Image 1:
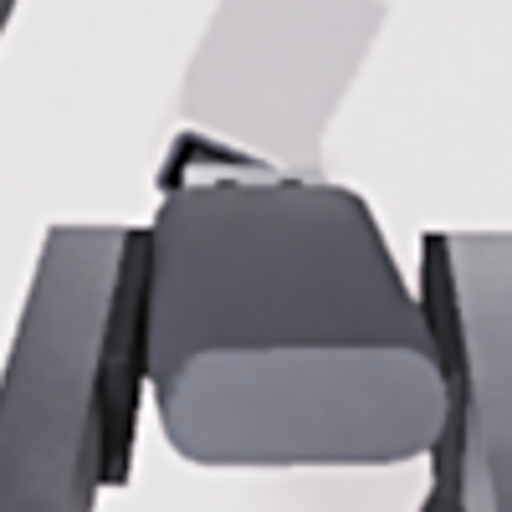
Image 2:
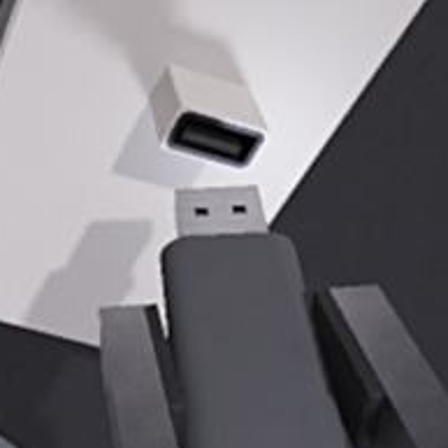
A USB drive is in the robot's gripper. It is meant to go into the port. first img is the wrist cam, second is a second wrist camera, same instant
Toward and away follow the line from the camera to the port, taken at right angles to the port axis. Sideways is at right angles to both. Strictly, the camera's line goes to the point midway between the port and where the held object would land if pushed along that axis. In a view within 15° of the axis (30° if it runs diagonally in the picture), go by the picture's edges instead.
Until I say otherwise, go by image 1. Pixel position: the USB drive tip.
(254, 191)
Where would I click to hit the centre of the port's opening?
(235, 187)
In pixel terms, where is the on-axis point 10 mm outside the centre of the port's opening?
(234, 228)
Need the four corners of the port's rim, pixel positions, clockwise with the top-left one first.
(185, 135), (309, 190), (285, 238), (161, 184)
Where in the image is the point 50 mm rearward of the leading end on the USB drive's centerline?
(303, 406)
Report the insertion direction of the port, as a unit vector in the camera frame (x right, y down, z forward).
[-0.04, -0.21, 0.98]
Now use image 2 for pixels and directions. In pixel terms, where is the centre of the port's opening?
(214, 140)
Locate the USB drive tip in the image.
(214, 196)
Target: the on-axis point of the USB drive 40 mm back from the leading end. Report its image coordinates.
(254, 415)
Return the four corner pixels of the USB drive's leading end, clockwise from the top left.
(174, 187), (257, 183), (254, 206), (173, 210)
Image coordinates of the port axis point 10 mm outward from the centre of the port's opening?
(226, 174)
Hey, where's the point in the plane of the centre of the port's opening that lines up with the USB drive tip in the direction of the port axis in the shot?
(202, 160)
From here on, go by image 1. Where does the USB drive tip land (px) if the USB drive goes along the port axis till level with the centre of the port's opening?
(253, 150)
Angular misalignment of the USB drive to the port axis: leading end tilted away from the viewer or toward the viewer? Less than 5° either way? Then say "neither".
away
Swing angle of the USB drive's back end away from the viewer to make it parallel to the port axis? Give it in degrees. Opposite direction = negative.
6
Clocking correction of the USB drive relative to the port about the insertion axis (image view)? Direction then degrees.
CW 24 deg
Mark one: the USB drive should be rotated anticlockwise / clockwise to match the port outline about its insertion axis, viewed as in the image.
clockwise
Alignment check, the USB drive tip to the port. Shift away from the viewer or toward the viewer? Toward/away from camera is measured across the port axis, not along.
away
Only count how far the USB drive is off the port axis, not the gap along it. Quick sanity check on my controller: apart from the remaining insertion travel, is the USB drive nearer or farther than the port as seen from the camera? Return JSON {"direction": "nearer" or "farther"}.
{"direction": "nearer"}
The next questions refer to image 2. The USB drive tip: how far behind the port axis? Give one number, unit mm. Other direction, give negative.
2.9
